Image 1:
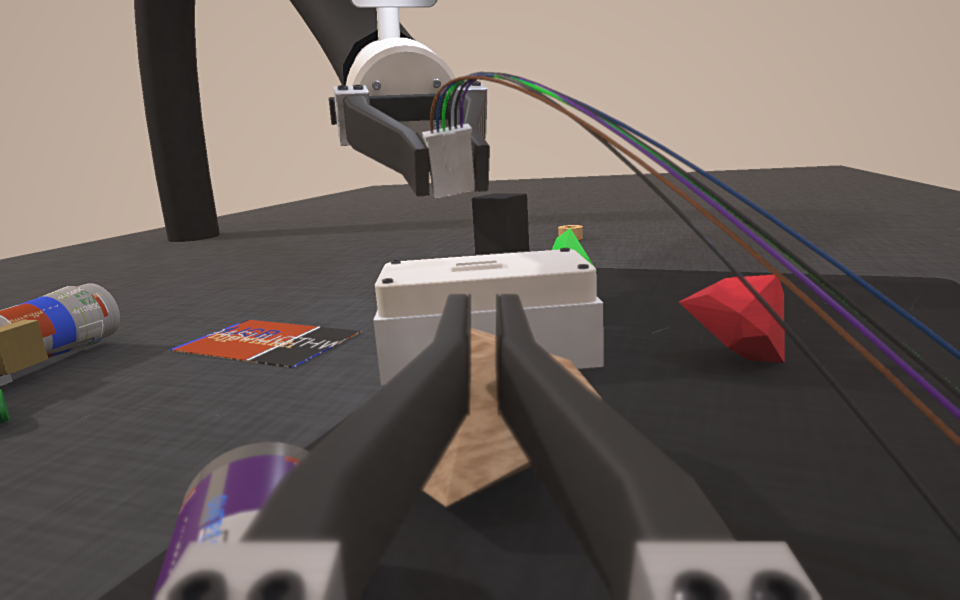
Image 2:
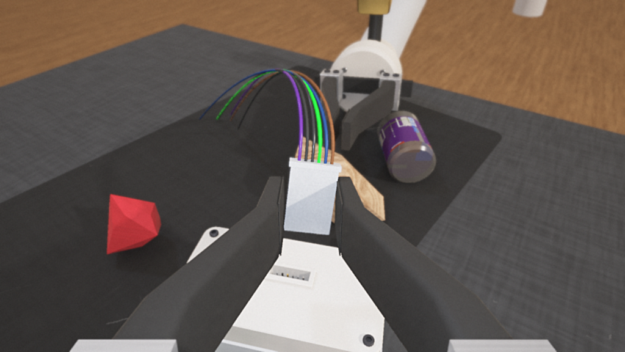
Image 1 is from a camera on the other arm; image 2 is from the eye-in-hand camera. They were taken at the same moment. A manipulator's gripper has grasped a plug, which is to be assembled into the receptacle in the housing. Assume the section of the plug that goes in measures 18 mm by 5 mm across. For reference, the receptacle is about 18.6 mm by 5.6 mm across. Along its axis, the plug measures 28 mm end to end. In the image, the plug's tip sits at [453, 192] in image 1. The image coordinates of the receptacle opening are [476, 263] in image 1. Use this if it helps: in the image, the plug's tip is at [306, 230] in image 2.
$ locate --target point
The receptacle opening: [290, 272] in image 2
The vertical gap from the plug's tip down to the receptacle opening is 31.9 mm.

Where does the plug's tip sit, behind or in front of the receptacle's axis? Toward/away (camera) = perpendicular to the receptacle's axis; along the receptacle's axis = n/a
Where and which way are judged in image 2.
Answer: in front
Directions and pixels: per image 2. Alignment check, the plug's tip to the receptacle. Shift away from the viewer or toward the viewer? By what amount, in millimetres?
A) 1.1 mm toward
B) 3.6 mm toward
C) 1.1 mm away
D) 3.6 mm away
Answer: D
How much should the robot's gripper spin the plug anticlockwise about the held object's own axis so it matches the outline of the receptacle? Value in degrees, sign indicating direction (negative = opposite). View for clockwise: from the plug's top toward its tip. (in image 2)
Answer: -13
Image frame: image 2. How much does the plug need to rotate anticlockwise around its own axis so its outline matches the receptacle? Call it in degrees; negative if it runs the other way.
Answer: -13
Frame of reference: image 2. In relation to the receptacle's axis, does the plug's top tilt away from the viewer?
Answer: yes
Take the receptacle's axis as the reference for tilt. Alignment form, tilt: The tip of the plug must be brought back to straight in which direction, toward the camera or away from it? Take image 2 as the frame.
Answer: The tip must be brought back 22° away from the camera.
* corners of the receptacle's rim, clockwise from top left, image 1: [455, 263], [496, 260], [497, 262], [456, 265]
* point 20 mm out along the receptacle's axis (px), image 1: [473, 218]
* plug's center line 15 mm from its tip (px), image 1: [450, 160]
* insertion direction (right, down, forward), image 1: [0.06, 0.96, 0.26]
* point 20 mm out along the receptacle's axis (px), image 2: [289, 243]
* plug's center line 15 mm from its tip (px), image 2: [310, 195]
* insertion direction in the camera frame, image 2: [-0.01, 0.78, 0.63]
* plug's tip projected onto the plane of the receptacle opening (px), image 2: [305, 279]
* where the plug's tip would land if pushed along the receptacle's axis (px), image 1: [459, 263]
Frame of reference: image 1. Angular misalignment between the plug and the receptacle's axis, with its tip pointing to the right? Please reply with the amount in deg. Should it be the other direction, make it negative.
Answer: 2
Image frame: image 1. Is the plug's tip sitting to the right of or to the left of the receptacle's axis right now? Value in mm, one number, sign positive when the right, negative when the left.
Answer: -7.8
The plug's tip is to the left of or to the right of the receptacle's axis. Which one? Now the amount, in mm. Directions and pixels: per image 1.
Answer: 7.8 mm left
